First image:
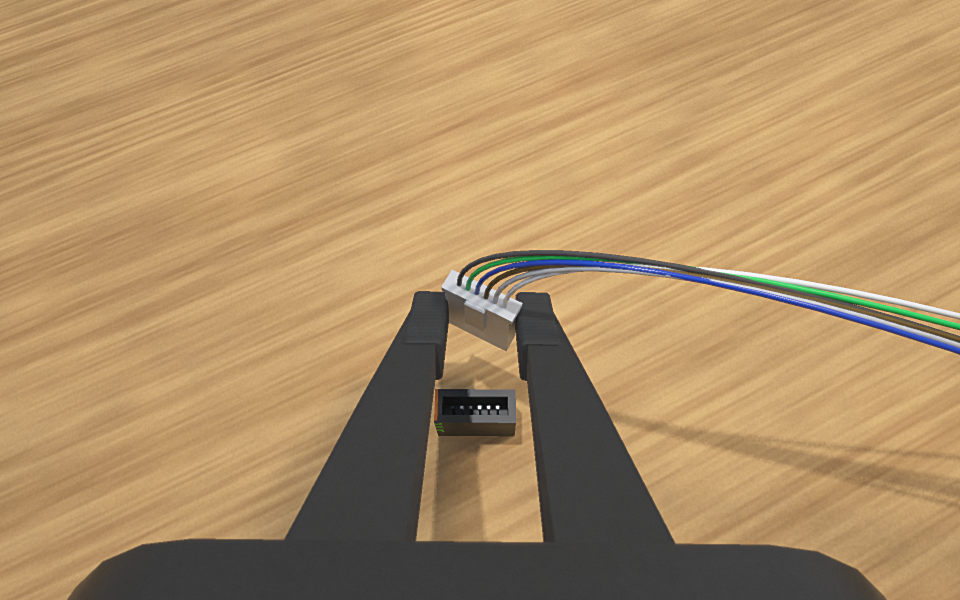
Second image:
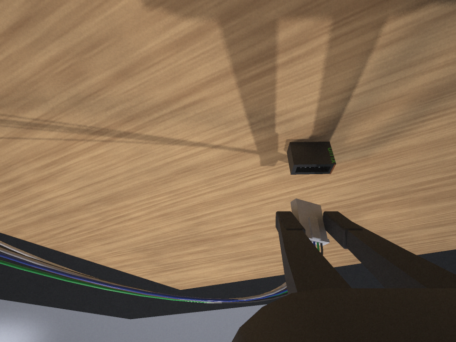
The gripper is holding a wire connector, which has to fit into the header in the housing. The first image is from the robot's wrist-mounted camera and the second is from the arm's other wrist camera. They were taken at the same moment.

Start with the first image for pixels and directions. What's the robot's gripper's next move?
Turn the wire connector 27.5 degrees counterclockwise, as seen from its rear end. Shift the wire connector 0.0031 m left and 0.0181 m to the near side. Then push it straight in.
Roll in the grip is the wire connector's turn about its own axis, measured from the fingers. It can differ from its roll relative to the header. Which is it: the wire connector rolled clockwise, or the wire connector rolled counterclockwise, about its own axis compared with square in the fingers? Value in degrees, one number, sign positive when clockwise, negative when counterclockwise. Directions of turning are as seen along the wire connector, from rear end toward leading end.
27.5
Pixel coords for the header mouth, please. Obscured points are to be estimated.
(475, 405)
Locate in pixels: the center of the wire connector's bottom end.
(481, 329)
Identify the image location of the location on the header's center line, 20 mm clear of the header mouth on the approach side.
(473, 383)
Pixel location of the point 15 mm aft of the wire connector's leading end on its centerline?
(481, 307)
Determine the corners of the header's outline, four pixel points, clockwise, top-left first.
(442, 396), (508, 396), (508, 415), (441, 414)
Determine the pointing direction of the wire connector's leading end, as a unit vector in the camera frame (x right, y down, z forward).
[0.00, 0.41, 0.91]
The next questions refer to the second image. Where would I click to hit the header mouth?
(312, 169)
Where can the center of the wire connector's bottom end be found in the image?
(305, 203)
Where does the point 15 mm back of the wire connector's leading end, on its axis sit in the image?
(309, 227)
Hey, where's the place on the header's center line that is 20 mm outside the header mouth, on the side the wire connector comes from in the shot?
(320, 202)
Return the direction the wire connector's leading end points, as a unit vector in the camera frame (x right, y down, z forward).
[0.00, -0.82, 0.57]
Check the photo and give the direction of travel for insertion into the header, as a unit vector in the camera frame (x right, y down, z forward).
[-0.02, -0.82, 0.57]
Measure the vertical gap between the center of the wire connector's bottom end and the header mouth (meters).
0.0108
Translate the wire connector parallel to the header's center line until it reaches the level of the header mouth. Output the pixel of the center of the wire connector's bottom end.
(302, 187)
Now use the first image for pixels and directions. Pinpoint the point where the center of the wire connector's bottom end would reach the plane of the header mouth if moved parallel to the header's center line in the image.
(481, 343)
